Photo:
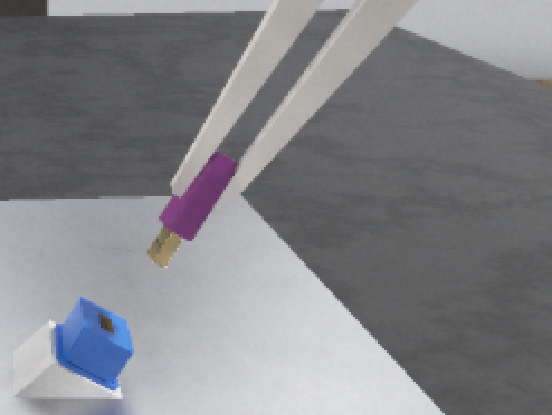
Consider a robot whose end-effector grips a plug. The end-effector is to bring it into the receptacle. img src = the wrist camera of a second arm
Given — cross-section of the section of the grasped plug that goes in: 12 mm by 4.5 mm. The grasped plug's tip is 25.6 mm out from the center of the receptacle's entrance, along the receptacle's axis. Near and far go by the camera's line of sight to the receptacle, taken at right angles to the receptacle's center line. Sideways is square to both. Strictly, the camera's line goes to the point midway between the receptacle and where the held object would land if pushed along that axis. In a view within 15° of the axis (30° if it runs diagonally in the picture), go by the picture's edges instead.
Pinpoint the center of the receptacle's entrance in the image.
[106, 323]

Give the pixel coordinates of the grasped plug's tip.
[155, 260]

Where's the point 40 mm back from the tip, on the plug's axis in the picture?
[220, 157]

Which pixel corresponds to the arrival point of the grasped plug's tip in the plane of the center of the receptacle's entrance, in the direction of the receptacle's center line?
[115, 321]

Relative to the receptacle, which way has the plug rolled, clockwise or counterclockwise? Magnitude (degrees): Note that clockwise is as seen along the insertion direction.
Hard to tell from this view: probably between 20.0° clockwise and 9.0° counterclockwise. I'd look again from closer, or from another side.

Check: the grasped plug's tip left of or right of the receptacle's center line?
Right

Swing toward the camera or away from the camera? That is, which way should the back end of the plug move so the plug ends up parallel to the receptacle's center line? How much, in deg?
Toward, 7.0°

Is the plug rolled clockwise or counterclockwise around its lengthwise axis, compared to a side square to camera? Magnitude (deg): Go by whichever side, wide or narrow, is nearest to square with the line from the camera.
Can't tell exactly from this view: probably between 8.0° clockwise and 21.0° counterclockwise. A closer look or another angle would help.

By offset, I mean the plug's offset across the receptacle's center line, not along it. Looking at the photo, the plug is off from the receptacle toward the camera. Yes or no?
No

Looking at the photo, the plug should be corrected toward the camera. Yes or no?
Yes
